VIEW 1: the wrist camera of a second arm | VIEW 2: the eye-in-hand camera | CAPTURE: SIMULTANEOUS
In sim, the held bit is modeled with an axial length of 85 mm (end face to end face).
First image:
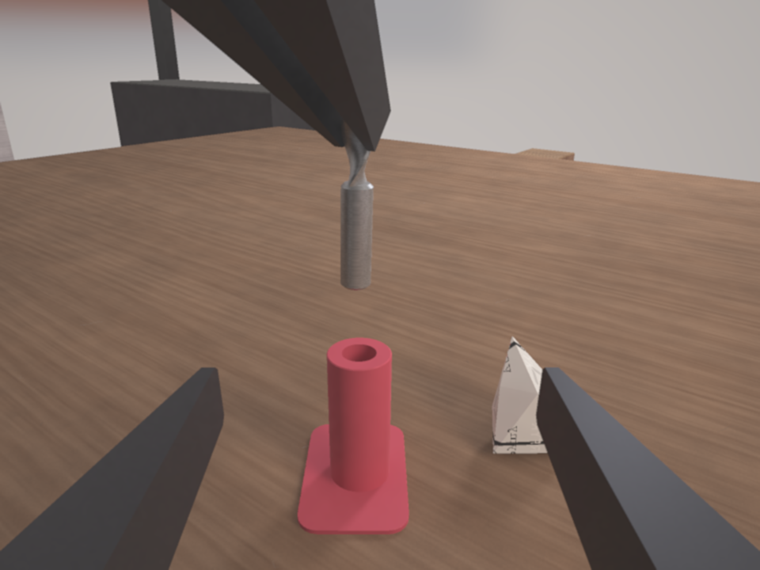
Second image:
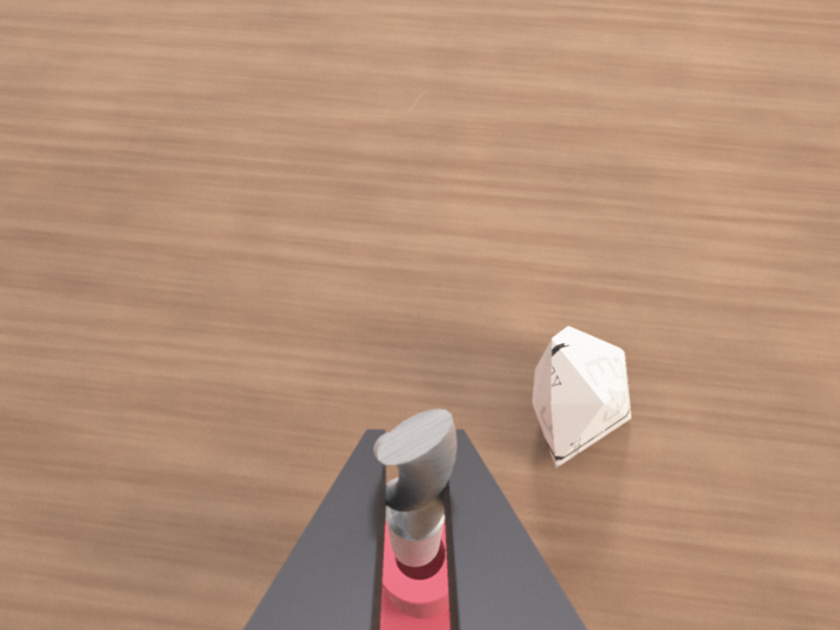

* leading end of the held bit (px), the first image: (355, 285)
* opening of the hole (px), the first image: (359, 352)
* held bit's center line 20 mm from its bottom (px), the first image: (356, 233)
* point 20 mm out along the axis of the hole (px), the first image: (358, 306)
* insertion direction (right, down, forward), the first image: [-0.01, 0.92, 0.39]
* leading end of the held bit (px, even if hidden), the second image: (415, 542)
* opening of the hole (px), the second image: (419, 553)
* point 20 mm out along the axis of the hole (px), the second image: (418, 541)
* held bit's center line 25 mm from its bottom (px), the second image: (415, 522)
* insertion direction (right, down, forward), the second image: [0.03, 0.43, 0.90]
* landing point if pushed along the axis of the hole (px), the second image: (417, 559)
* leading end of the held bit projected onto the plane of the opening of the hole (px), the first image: (356, 354)
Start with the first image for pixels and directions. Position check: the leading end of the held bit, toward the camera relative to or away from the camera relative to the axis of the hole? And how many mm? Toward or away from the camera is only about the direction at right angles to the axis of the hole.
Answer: 1.1 mm toward
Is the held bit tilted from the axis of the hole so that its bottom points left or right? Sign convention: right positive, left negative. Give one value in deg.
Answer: -1
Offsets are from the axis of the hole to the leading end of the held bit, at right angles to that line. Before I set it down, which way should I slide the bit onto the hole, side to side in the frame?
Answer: Right
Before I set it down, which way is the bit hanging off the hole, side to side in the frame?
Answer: Left
